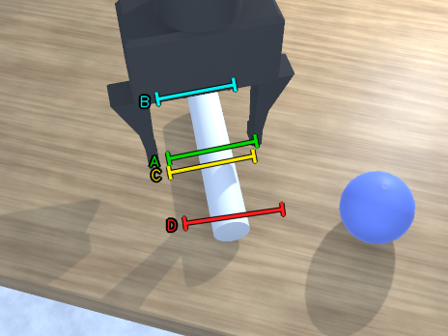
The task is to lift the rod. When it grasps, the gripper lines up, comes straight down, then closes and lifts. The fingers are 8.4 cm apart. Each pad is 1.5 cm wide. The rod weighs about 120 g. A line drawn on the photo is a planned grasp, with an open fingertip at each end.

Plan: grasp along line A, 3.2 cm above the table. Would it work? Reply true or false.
false
